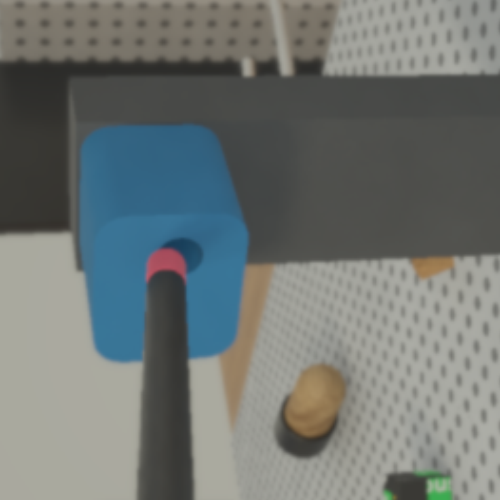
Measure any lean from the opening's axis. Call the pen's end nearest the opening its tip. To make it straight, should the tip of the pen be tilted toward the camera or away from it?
The tip should be tilted 20° toward the camera.
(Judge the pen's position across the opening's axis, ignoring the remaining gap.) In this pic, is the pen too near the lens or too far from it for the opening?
Too near
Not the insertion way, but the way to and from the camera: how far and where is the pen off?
1 mm too close to the camera
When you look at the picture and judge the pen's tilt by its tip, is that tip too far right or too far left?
The tip is too far right.
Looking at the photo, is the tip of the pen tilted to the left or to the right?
To the right.
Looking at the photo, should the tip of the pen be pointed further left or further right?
It should be pointed further left.
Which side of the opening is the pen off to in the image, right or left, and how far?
Left, 3 mm
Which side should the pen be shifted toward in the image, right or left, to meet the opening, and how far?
Right, 3 mm
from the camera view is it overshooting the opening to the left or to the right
to the left
